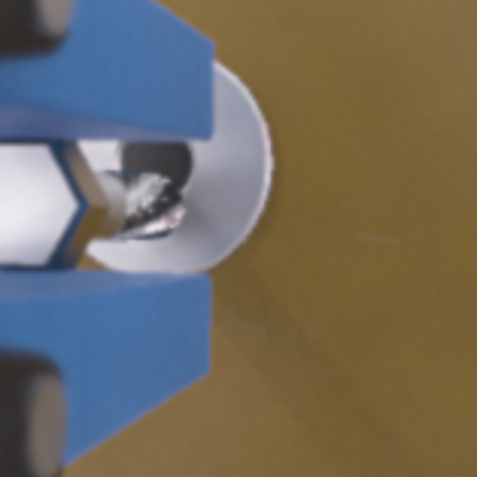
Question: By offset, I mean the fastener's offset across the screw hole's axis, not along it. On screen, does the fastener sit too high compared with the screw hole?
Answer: No

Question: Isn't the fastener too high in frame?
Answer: No

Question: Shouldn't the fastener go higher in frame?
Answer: Yes
